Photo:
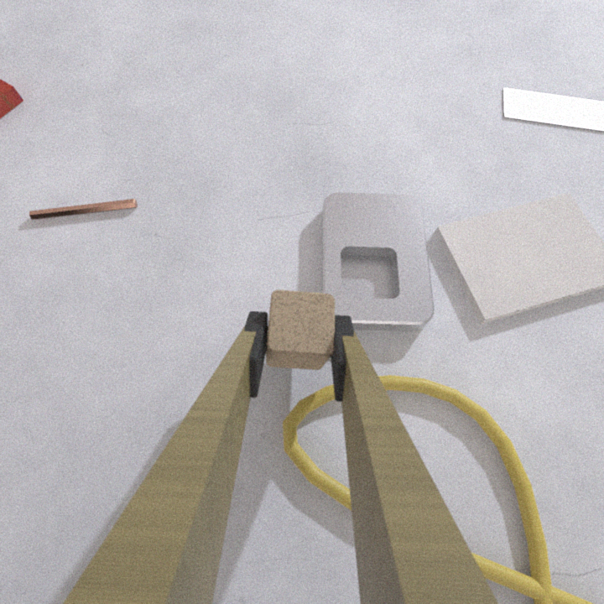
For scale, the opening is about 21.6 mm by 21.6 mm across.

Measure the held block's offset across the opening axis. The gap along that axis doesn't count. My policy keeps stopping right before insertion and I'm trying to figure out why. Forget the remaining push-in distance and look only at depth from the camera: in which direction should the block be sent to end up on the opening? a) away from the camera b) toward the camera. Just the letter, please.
a
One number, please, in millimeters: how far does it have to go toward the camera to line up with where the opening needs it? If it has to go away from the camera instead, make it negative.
-33.6 mm
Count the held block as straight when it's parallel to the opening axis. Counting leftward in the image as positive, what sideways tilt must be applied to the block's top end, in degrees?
5.3°
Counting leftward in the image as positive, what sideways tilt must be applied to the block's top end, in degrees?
5.3°
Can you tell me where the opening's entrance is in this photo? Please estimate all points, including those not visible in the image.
(369, 271)
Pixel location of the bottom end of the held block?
(295, 340)
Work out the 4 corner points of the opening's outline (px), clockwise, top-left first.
(340, 246), (396, 247), (400, 299), (341, 297)
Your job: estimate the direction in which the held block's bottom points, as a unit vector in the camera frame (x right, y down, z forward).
[-0.11, 0.37, 0.92]
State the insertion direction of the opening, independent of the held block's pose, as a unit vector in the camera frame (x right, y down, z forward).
[-0.02, 0.39, 0.92]
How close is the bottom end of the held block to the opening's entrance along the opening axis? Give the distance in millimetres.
1.1 mm
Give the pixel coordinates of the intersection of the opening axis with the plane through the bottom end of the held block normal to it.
(370, 270)
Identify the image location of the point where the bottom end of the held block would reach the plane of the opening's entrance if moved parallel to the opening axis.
(295, 341)
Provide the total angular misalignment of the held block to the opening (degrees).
5.3 degrees
